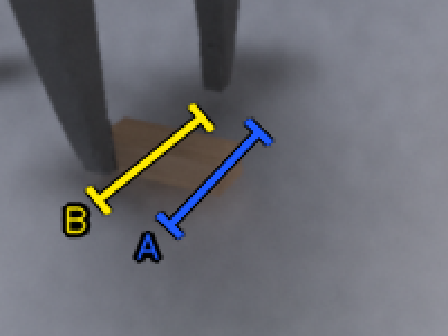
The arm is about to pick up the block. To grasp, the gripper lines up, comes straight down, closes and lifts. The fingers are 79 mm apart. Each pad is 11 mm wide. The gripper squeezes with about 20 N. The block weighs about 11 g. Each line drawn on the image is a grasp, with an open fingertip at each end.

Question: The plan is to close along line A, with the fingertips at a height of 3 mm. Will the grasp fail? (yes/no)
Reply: no
